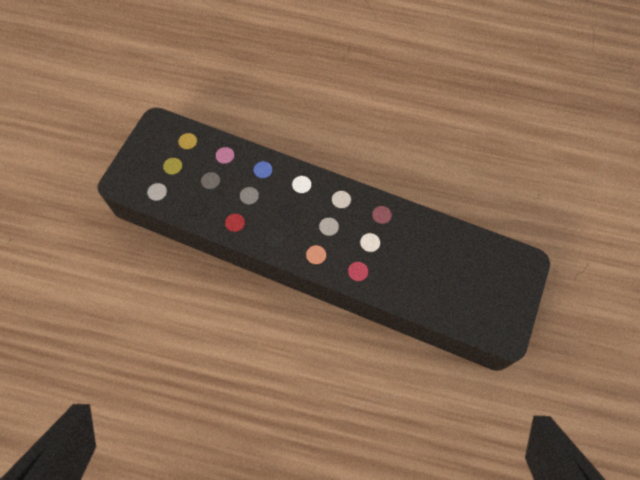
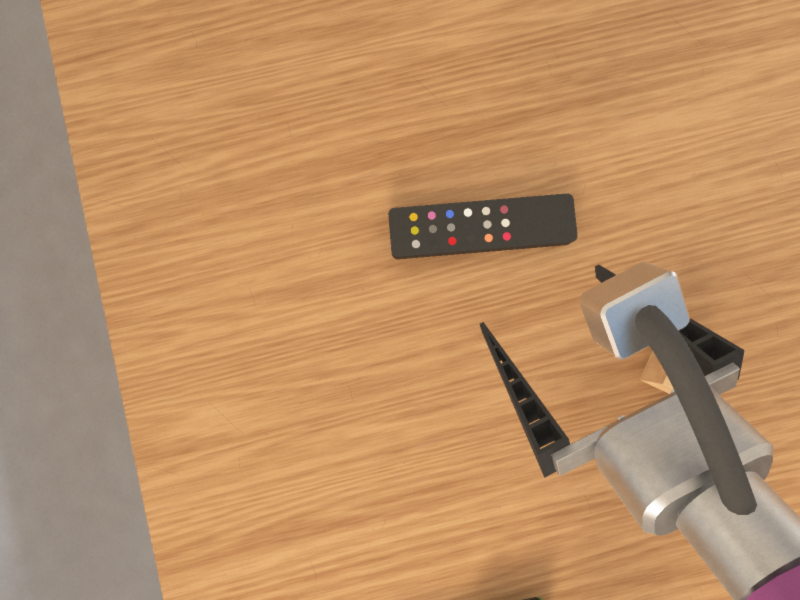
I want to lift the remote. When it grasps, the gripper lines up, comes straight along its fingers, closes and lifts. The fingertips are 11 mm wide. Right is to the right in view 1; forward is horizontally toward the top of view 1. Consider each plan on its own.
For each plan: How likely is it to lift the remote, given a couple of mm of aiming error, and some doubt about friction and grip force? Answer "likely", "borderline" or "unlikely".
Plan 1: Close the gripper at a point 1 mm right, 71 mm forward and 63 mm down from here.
unlikely
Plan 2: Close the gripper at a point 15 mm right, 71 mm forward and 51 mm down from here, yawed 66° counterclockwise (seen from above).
unlikely
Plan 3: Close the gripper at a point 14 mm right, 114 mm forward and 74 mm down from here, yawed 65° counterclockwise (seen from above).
unlikely
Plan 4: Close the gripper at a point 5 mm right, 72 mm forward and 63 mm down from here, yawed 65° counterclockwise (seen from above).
likely
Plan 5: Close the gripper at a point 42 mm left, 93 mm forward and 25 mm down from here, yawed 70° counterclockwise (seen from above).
unlikely
